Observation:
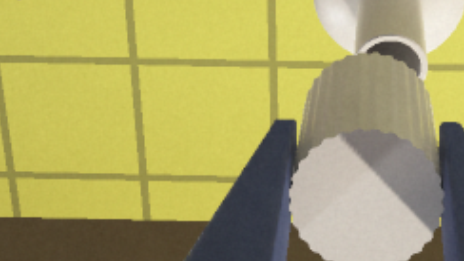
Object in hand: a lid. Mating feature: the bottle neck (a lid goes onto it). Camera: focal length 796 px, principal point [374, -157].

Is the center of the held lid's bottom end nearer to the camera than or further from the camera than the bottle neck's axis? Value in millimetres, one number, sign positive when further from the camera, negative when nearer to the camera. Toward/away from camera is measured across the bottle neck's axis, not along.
-0.2

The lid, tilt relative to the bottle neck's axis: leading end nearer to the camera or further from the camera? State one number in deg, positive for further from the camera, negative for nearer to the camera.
7.3

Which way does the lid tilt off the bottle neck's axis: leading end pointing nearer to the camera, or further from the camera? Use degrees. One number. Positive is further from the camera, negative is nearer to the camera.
7.3
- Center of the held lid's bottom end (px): [368, 112]
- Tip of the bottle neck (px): [390, 67]
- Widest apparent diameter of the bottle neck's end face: 74 px
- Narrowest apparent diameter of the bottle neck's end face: 65 px
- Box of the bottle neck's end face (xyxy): [353, 34, 427, 99]
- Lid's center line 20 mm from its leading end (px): [366, 185]
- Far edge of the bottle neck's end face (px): [390, 99]
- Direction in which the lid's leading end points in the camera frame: [0.00, -0.17, 0.99]
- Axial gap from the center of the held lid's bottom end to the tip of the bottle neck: 13.3 mm
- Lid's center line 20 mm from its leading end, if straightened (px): [365, 201]
